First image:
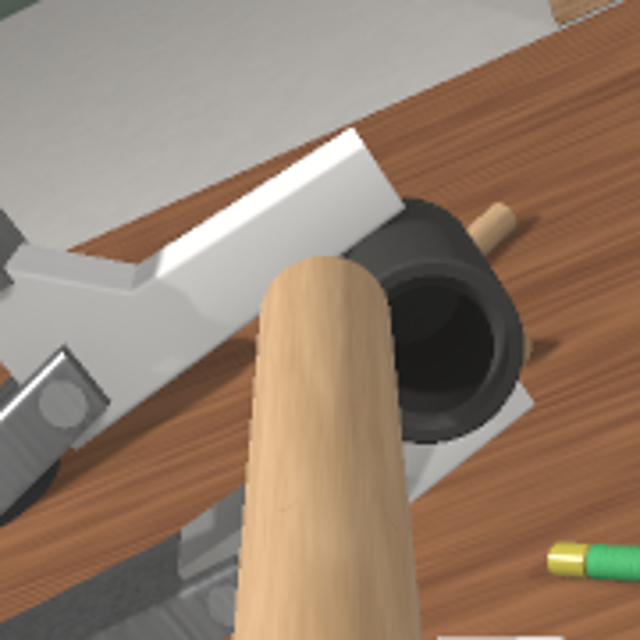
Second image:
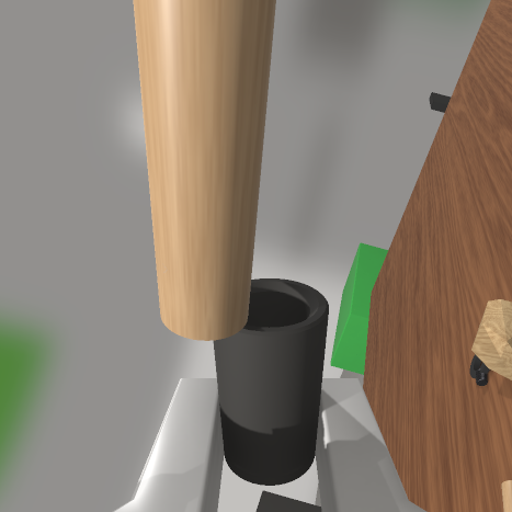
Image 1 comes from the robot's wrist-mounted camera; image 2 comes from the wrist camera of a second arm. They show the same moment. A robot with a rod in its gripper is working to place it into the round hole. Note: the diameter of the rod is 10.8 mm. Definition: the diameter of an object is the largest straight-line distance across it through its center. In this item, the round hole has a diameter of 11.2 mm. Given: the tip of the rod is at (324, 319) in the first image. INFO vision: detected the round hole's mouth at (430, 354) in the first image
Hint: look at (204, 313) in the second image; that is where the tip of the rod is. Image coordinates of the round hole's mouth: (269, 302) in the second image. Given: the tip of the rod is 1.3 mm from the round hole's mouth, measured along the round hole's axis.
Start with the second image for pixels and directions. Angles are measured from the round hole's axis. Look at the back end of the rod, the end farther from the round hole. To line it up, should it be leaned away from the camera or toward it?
Away
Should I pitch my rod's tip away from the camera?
No.
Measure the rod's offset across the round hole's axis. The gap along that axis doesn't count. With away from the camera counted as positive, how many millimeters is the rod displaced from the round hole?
-4.7 mm
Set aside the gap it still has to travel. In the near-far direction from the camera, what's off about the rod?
It's too near the camera.
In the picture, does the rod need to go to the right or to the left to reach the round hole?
It needs to go to the right.
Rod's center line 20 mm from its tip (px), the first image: (325, 431)
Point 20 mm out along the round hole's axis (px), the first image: (458, 429)
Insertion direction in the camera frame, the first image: [-0.03, -0.47, 0.88]
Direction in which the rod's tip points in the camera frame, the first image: [0.00, -0.60, 0.80]
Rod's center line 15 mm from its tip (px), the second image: (205, 188)
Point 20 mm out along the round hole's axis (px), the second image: (269, 131)
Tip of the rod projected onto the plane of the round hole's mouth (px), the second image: (205, 322)
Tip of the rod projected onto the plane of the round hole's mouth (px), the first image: (324, 315)
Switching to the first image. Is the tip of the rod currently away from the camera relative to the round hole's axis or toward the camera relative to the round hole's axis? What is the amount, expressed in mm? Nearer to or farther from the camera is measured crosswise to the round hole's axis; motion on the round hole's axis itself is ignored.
5.8 mm toward
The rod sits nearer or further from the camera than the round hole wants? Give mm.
Nearer, 5.8 mm.
